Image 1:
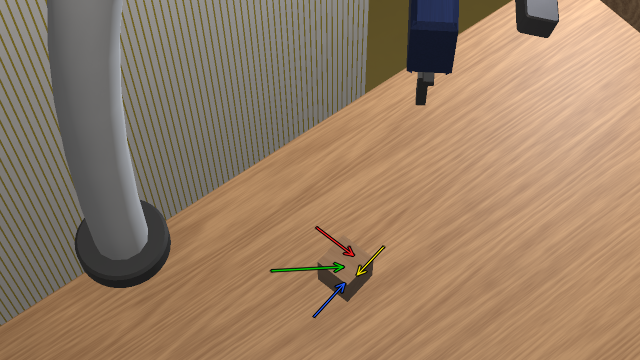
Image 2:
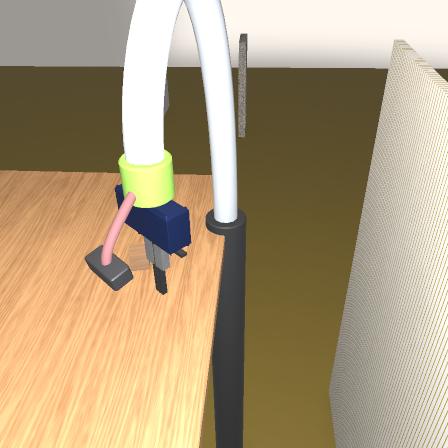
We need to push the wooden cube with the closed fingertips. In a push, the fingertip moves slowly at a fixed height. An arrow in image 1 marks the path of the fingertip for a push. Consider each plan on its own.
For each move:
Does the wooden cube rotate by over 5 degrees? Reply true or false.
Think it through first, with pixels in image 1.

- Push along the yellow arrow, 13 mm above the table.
Center of mass: (345, 268)
Path: (383, 247) to (357, 274)
Looking along the push, its line passes 11 mm left of the center of mass.
Pushing on the left turns it clockwise.
Answer: true

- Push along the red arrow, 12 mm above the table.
Center of mass: (345, 268)
Path: (316, 227) to (353, 255)
Looking along the push, its line passes 18 mm left of the center of mass.
Pushing on the left turns it clockwise.
Answer: true
